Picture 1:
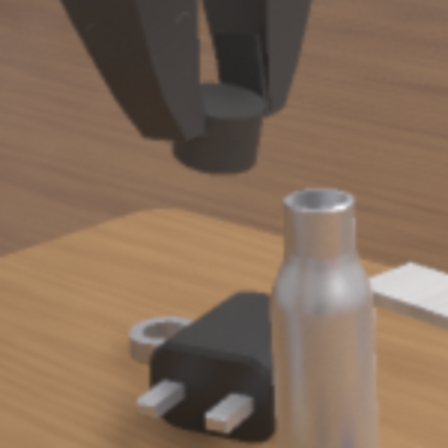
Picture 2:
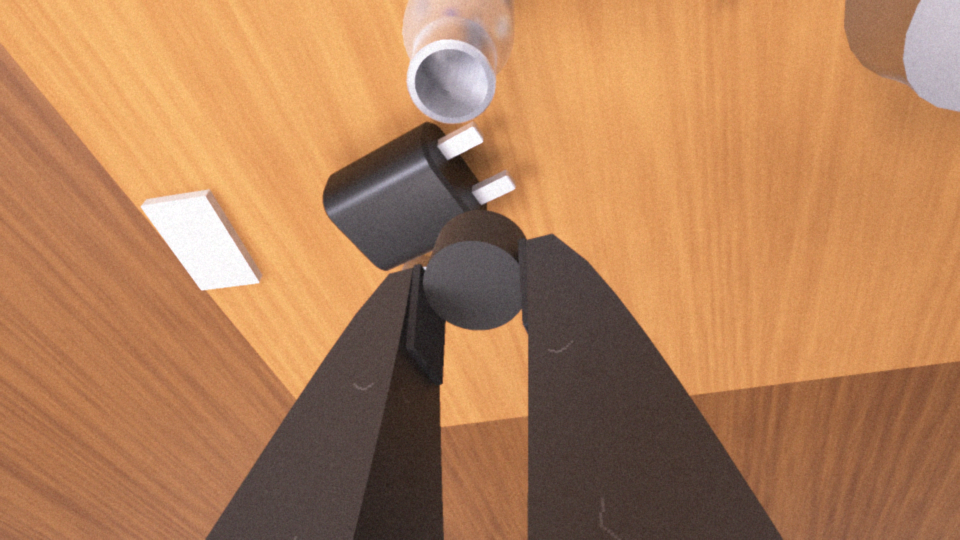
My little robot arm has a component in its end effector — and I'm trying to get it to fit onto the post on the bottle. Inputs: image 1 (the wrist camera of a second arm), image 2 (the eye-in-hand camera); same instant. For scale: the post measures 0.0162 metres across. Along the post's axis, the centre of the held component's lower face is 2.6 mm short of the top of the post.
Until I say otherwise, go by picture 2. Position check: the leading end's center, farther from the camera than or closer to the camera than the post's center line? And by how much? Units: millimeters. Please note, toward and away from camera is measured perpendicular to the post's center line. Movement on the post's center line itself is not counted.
37 mm farther
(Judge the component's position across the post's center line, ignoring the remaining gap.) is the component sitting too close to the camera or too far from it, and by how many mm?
too far from the camera, 37 mm
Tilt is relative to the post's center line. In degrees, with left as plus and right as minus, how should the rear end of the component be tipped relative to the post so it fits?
-6°
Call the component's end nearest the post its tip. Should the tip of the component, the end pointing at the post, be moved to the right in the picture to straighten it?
No
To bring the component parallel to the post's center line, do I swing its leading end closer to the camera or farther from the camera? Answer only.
closer
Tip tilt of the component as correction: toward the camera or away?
As correction, the tip should be tilted 13° toward the camera.
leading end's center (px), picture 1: (214, 156)
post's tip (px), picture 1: (317, 199)
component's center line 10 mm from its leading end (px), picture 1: (219, 118)
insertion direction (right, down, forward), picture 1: [0.04, 0.98, 0.21]
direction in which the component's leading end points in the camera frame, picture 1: [-0.14, 0.92, 0.36]
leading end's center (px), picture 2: (482, 252)
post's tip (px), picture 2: (451, 84)
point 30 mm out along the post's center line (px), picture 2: (436, 179)
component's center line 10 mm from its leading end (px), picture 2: (477, 275)
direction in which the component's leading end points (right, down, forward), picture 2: [0.11, -0.49, 0.86]
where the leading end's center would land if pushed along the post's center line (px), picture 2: (483, 245)
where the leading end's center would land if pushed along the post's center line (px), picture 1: (214, 166)
